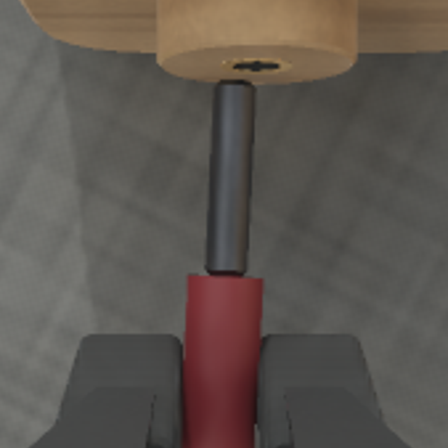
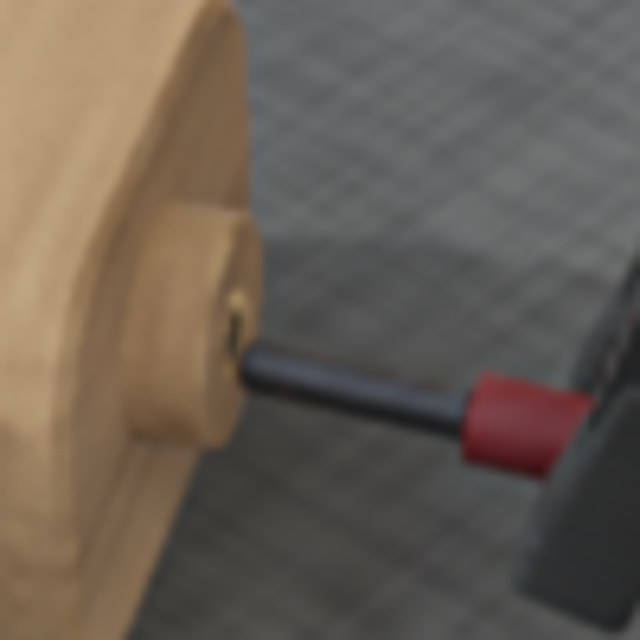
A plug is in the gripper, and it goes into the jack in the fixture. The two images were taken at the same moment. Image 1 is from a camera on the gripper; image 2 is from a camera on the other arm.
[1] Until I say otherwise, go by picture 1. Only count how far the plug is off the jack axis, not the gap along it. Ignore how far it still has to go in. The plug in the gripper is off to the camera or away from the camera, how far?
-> Away from the camera, 1.0 mm.
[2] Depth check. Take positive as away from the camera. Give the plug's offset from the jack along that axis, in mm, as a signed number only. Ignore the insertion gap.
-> +1.0
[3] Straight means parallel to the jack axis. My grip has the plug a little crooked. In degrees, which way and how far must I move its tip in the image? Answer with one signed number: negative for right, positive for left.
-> 3°
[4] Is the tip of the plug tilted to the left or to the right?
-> The tip is tilted to the right.
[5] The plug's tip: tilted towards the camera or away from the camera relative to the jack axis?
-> towards
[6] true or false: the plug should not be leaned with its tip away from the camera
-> false
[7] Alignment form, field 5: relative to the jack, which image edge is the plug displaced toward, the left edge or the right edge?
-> Left edge
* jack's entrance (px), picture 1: (256, 66)
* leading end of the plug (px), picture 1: (235, 81)
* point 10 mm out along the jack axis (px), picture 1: (256, 176)
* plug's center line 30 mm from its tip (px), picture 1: (219, 404)
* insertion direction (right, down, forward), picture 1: [0.00, -1.00, -0.02]
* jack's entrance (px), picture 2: (233, 334)
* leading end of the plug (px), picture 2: (242, 363)
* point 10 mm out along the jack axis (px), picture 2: (363, 356)
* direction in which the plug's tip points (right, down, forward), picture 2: [-0.97, -0.23, 0.05]
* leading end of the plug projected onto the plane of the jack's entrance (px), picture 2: (227, 361)
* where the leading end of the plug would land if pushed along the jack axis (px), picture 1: (235, 68)
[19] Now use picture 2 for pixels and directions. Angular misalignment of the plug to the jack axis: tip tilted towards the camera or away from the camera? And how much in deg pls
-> away, 1°
